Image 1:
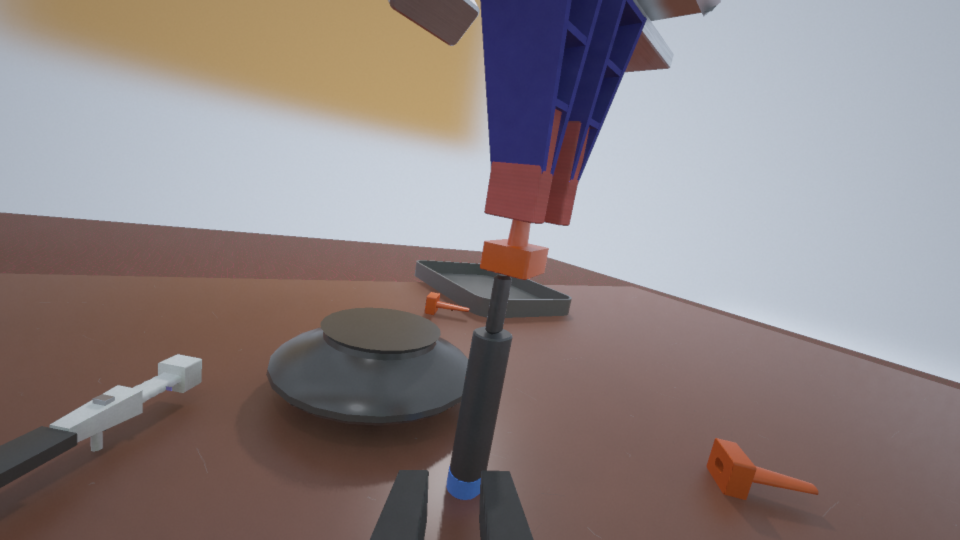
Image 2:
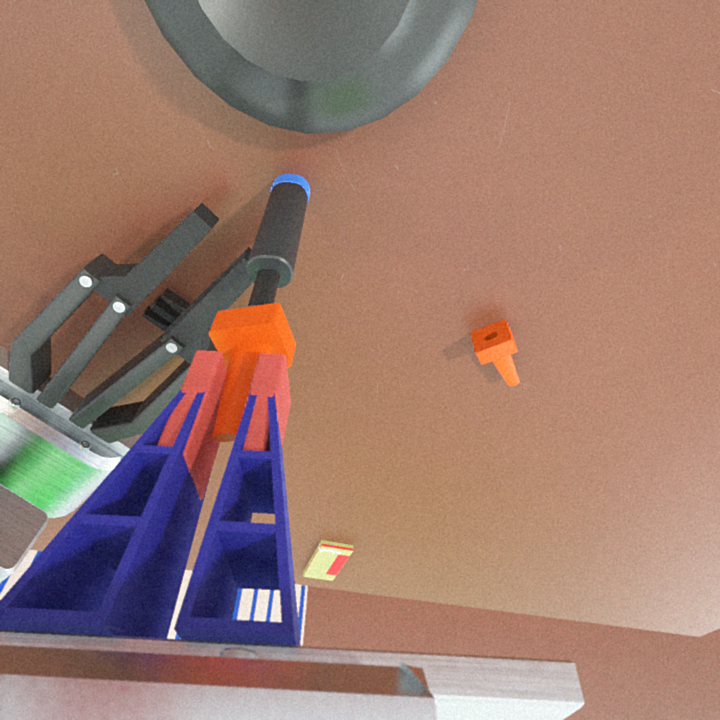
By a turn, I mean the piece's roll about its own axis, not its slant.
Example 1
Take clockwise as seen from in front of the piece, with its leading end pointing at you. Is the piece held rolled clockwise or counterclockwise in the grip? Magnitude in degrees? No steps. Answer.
Clockwise, 13°
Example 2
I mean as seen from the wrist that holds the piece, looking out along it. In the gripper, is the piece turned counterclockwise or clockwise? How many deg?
Counterclockwise, 13°
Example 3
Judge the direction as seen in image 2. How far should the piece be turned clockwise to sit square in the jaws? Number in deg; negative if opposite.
13
